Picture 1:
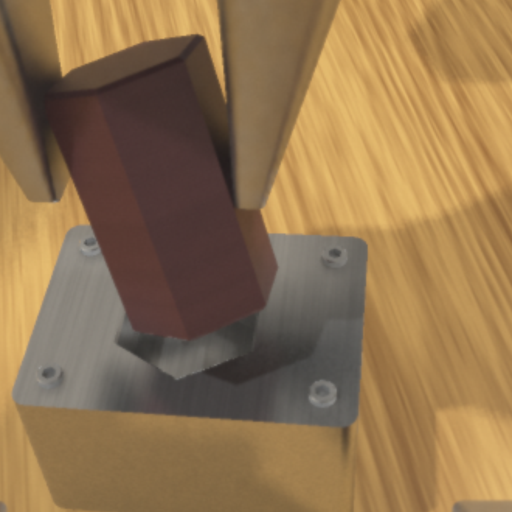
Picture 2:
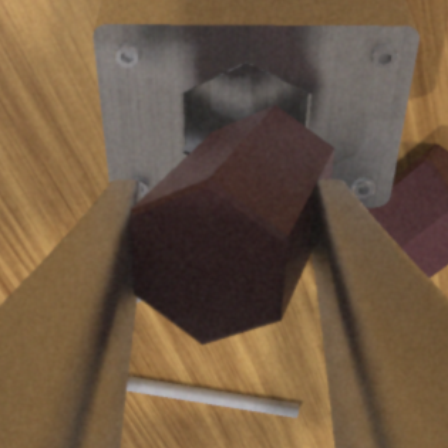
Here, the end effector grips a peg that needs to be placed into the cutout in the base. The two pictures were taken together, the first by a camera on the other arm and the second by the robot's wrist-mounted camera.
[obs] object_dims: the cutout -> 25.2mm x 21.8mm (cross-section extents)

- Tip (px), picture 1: (208, 302)
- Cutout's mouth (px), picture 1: (189, 315)
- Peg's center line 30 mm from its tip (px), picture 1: (142, 120)
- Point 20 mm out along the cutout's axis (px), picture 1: (175, 227)
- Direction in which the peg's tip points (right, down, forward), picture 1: [0.30, 0.85, 0.43]
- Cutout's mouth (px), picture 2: (245, 124)
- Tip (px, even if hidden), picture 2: (271, 171)
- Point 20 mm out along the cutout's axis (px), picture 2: (247, 198)
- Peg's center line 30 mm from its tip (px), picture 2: (221, 241)
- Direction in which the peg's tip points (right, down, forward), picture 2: [0.28, -0.32, 0.90]
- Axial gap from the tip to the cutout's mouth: 8.2 mm
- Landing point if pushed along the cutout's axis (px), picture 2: (269, 143)
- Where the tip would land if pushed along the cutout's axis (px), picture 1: (212, 337)
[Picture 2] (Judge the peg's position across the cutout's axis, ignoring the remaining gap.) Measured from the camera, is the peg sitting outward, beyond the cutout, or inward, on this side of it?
Outward
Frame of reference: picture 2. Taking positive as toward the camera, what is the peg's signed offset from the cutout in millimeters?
-4.5 mm
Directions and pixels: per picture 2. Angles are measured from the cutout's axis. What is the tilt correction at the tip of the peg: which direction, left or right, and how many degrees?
Left, 15°
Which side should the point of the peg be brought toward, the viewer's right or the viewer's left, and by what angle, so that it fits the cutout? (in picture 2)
The viewer's left, 15°
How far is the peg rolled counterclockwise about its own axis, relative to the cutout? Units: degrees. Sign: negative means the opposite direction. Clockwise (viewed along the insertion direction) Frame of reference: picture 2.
1
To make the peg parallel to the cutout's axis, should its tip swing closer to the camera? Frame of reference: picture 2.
Yes
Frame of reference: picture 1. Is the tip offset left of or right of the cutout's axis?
Right
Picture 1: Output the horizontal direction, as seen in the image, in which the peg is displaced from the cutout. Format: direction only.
right
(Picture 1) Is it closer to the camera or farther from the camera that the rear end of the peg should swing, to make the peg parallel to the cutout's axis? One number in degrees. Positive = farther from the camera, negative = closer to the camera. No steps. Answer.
-23
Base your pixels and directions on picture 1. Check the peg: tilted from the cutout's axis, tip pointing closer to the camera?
Yes
